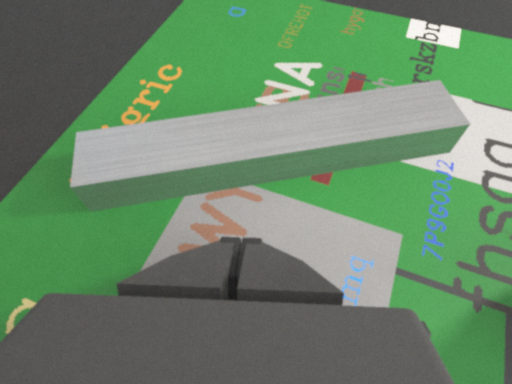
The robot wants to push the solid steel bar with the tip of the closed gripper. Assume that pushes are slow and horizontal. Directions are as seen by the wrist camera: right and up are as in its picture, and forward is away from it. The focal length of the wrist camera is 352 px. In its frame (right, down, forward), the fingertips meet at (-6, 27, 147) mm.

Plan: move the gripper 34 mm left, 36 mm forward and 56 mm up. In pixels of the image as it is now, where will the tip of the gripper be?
(178, 136)

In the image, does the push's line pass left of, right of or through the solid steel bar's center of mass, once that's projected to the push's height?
Left of it

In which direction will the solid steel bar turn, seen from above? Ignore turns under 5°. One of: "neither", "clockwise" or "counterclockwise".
clockwise
